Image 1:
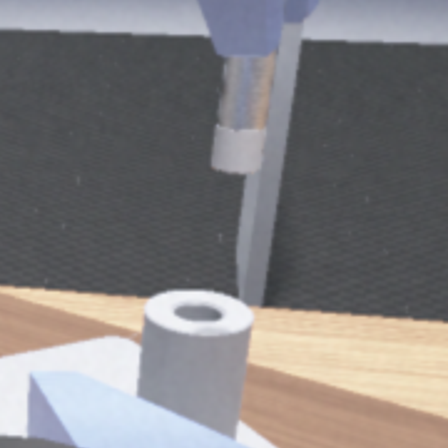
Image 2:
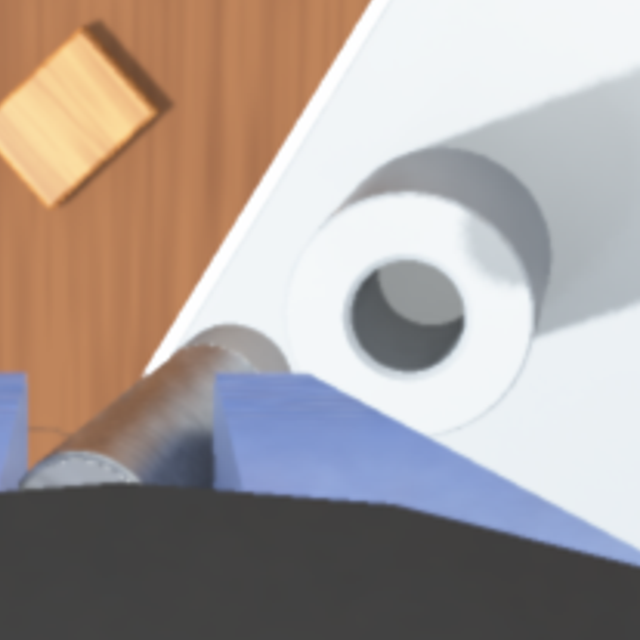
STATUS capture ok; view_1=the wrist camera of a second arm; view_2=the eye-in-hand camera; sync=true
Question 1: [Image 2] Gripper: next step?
Tilt the gripped component's back end 3 degrees to the right, pivoting on its leading end. Move the gripped component 11 mm to the right. Then guide it straight in.
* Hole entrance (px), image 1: (198, 311)
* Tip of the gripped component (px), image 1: (235, 167)
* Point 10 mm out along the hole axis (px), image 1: (203, 269)
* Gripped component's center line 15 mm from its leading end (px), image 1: (245, 98)
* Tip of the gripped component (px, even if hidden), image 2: (233, 383)
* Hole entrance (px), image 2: (407, 317)
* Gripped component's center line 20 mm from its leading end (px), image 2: (173, 441)
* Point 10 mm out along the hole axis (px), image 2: (395, 338)
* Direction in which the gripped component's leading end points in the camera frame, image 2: [0.28, -0.23, 0.93]
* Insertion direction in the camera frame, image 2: [0.22, -0.23, 0.95]
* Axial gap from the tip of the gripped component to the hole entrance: 30 mm
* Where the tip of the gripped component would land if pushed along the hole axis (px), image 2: (289, 314)
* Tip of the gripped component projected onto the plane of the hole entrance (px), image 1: (218, 294)

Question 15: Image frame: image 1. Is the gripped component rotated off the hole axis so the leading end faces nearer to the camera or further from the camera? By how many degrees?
3 degrees nearer

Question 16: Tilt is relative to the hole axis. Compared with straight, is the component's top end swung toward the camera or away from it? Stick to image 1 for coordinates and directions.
The top end is swung away from the camera.
